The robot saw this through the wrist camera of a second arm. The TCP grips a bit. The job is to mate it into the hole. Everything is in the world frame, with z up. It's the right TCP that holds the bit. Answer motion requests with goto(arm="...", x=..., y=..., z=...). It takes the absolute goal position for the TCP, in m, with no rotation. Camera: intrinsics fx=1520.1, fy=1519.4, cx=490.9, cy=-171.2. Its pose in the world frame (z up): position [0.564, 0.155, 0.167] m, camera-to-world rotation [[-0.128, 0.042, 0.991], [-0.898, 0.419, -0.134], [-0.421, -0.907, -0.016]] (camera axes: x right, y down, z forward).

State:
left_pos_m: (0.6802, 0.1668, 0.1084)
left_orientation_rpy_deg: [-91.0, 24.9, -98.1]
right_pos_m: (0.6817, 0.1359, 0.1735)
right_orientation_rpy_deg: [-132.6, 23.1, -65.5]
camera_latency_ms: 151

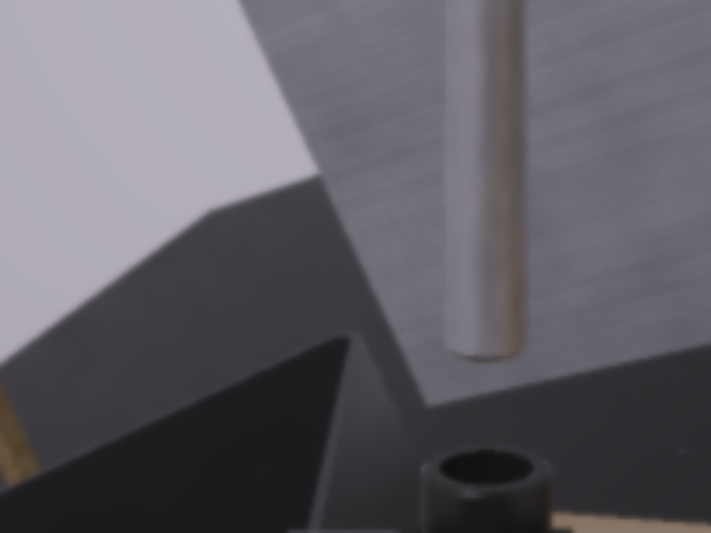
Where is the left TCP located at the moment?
(0.6802, 0.1668, 0.1084)
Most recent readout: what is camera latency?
151 ms
